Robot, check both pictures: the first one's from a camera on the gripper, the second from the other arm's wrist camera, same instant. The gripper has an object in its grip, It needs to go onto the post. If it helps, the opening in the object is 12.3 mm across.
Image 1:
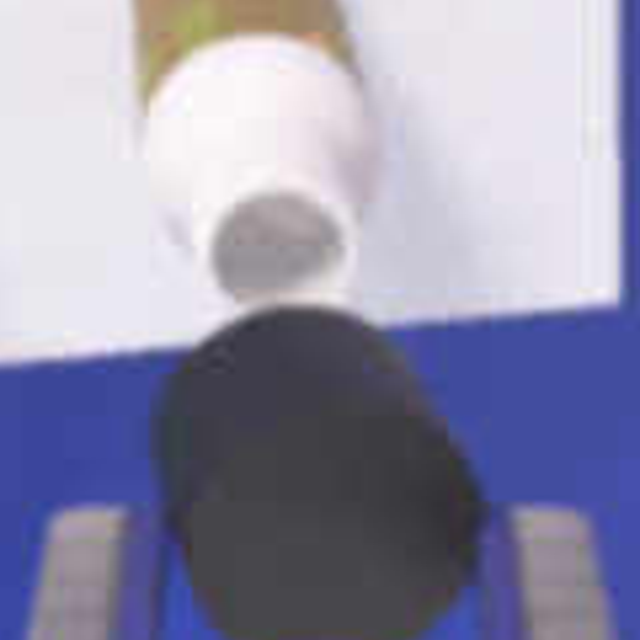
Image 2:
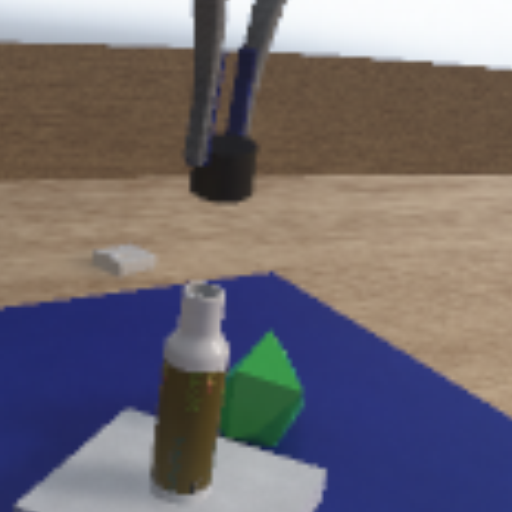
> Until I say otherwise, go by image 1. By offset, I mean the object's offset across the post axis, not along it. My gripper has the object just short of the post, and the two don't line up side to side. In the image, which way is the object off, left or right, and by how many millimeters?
Left, 1 mm
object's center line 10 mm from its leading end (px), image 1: [323, 510]
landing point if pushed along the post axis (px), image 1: [259, 248]
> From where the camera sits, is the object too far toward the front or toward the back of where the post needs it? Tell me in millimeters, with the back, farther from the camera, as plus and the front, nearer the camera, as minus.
-1 mm
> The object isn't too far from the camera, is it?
No, it isn't.
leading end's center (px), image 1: [288, 433]
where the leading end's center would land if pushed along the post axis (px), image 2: [208, 289]
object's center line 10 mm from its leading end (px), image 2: [224, 156]
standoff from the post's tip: 29 mm
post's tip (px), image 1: [278, 255]
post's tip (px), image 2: [204, 290]
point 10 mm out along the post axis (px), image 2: [208, 256]
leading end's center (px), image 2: [221, 190]
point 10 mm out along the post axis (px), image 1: [288, 314]
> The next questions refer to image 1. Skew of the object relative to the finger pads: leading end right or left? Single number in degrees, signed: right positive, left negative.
-11.9
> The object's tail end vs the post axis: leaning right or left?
right
